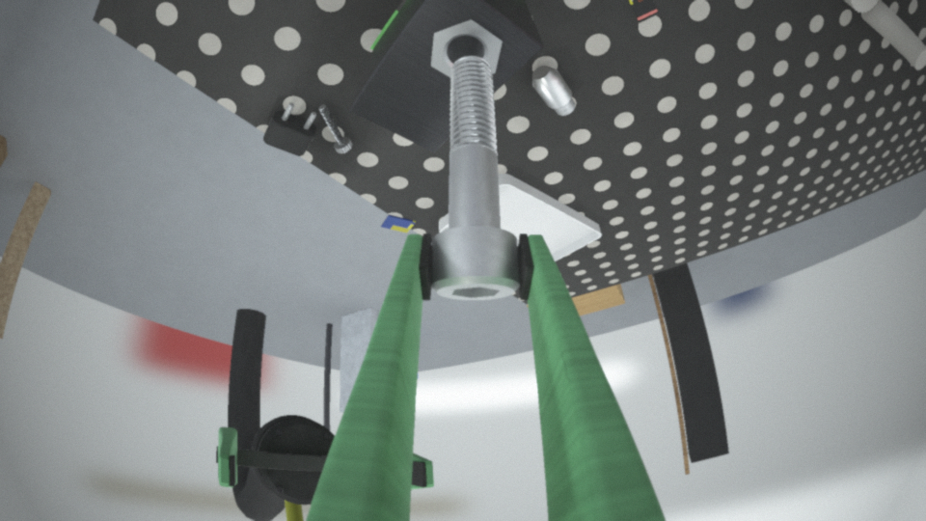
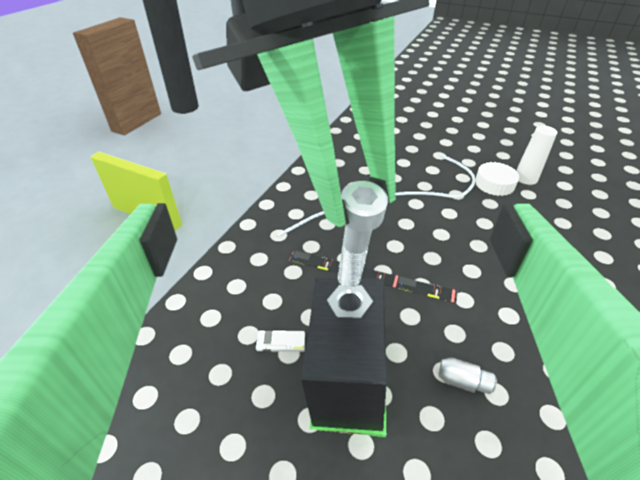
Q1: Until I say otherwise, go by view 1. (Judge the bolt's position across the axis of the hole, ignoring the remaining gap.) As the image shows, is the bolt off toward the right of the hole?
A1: Yes

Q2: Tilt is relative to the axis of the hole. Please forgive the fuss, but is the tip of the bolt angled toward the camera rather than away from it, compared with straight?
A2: Yes

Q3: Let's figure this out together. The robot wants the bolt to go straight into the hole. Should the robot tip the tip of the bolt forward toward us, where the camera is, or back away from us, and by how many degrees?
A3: Back away from us, 13 degrees.

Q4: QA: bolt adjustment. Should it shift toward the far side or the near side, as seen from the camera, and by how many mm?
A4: Far side, 2.8 mm

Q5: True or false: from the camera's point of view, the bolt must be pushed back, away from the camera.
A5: True

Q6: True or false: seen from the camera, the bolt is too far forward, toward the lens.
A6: True
